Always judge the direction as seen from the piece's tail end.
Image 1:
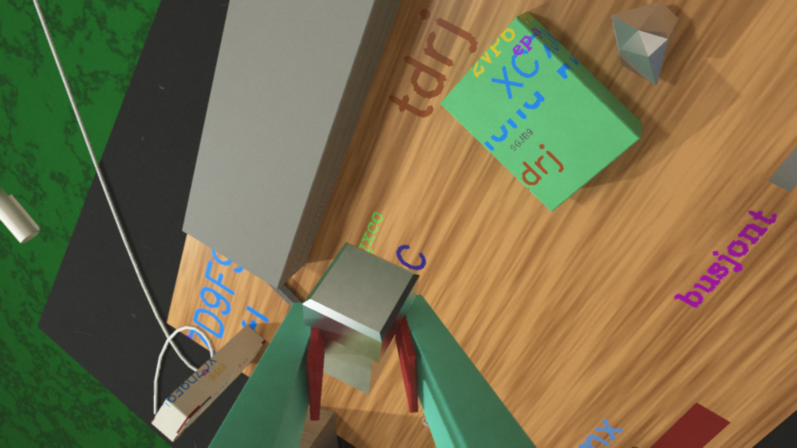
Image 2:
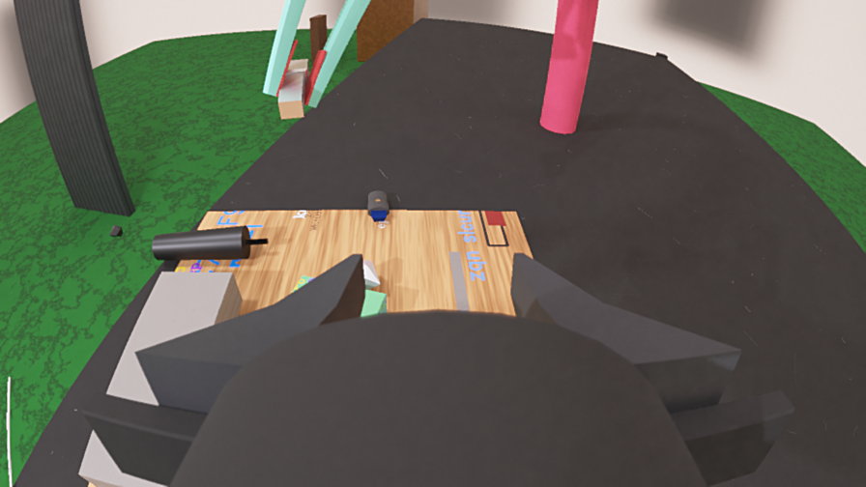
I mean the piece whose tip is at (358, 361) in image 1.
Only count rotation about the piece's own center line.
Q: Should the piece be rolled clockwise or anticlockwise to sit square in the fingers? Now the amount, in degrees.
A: anticlockwise, 31°
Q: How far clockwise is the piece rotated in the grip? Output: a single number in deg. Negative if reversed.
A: 31
